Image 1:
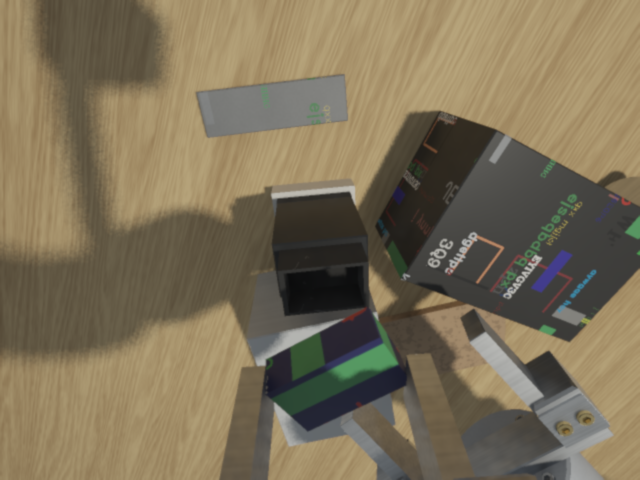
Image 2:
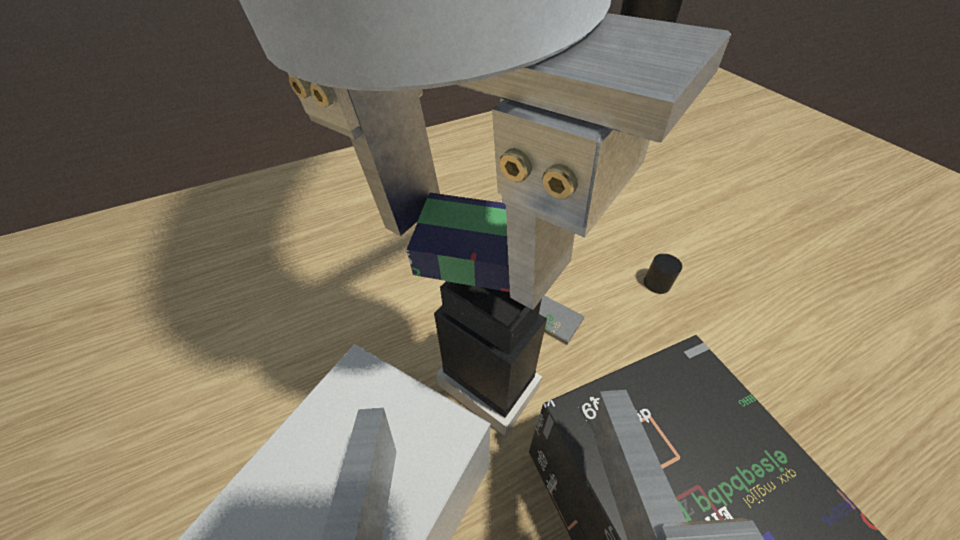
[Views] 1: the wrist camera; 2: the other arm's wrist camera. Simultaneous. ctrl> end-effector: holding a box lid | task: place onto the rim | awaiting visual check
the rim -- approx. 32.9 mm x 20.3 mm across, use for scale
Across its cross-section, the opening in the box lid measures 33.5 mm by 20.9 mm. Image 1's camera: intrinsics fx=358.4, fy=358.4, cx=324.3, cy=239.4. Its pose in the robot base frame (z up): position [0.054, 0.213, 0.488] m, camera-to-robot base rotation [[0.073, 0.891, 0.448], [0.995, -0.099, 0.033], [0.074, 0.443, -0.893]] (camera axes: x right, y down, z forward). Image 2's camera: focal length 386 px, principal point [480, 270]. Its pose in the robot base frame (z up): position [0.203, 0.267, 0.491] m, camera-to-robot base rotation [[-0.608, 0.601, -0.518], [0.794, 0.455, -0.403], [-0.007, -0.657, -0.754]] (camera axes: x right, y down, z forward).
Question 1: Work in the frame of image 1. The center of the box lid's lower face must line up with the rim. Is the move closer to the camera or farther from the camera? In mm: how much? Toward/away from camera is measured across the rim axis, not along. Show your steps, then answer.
Image 1: leading end at [333, 354], rim at [325, 289]
Image 2: leading end at [478, 255], rim at [490, 290]
Let g be the gap along the axis, d the offset away from image 1's camera, and s the offset to the right in image 1
s ≈ 0.0 mm
In image 1 it looks 20.4 mm out along the axis: 0.57 g + 0.82 d = 20.4
In image 2 it looks 11.0 mm out along the axis: 0.62 g - 0.66 d - 0.43 s = 11.0
Solving: g = 25.4 mm, d = 7.2 mm
Answer: closer, 7.2 mm

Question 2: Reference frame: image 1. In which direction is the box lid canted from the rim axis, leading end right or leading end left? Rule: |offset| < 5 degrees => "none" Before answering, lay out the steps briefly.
Leading end at [333, 354]
10 mm back along its center line: [339, 380]
If it were straight, that would be at [337, 379]
The difference has a component of 1.8 px right
At about 3.42 px/mm, that's 1.8 / 3.42 = 0.5 mm
Its rear end leans asin(0.5 / 10) = 3° that way, so its leading end points left
Answer: none

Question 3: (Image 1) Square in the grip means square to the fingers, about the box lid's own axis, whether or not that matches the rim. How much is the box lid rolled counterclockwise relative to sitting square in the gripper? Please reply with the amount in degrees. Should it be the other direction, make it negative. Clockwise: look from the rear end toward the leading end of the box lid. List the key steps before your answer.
Across its leading end, its midline runs from [285, 378] to [384, 329]
Square in the fingers, that would run from [277, 363] to [389, 345]
So it's rolled about 25° counterclockwise
Answer: 25

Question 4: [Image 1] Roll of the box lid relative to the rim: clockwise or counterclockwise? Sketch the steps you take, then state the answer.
Across its leading end, its midline runs from [285, 378] to [384, 329]
Matched to the rim, that would run from [277, 362] to [388, 345]
So it's rolled about 26° counterclockwise
Answer: counterclockwise

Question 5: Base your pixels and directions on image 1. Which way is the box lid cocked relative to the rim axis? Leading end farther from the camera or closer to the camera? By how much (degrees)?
closer, 5 degrees

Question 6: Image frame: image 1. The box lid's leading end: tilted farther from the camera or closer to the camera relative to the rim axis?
closer
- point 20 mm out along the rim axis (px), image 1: [330, 325]
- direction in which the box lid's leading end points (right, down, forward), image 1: [-0.13, -0.51, 0.85]
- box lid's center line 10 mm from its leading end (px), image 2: [478, 234]
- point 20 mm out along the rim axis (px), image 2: [491, 253]
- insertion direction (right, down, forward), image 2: [0.01, 0.66, 0.75]
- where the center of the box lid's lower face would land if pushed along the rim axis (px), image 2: [479, 303]
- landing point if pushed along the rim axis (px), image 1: [327, 305]
